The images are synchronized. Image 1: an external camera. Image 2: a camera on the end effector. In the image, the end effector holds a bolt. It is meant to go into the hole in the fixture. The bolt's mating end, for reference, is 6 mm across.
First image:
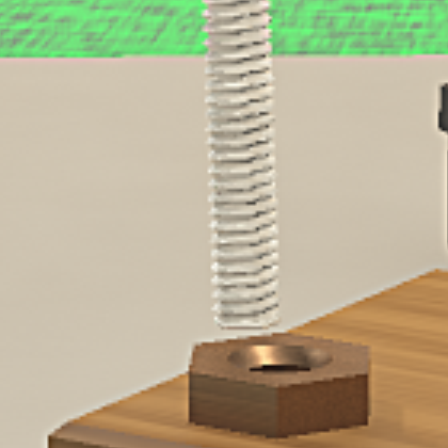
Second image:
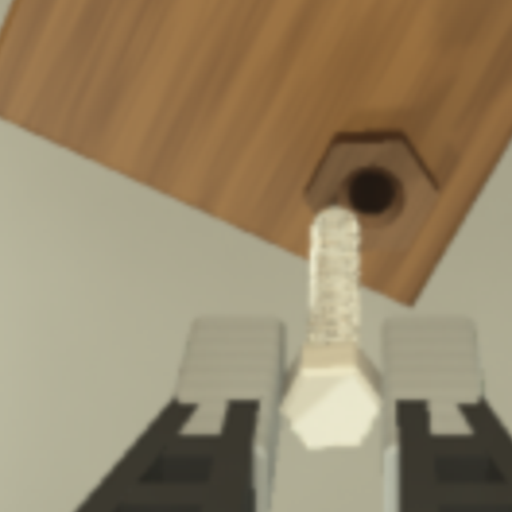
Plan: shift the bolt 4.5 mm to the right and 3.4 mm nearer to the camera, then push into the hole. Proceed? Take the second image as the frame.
Yes. It's already straight, so go ahead.
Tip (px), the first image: (247, 321)
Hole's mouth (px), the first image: (279, 358)
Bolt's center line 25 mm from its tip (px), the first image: (237, 37)
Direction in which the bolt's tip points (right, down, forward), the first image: [0.02, 0.95, 0.31]
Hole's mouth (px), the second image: (371, 197)
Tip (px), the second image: (335, 226)
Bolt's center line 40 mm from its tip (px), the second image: (331, 398)
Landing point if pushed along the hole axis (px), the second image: (335, 220)
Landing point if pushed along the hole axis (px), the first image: (247, 343)

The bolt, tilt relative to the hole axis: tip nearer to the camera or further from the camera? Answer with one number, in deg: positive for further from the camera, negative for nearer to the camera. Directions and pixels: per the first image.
+1
